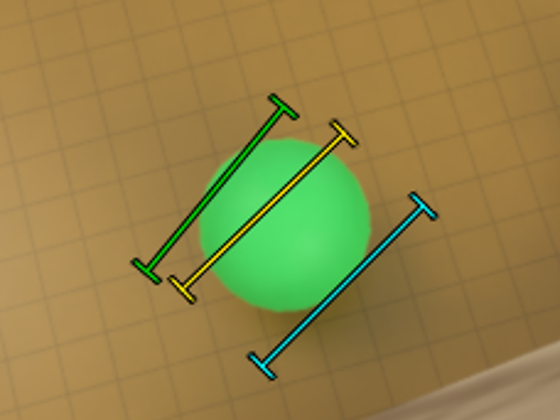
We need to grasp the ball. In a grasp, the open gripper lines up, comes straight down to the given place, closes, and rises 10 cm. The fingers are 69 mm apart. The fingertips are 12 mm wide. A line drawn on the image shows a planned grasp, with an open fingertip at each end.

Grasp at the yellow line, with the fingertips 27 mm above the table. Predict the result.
It's held firmly, and lifts cleanly.
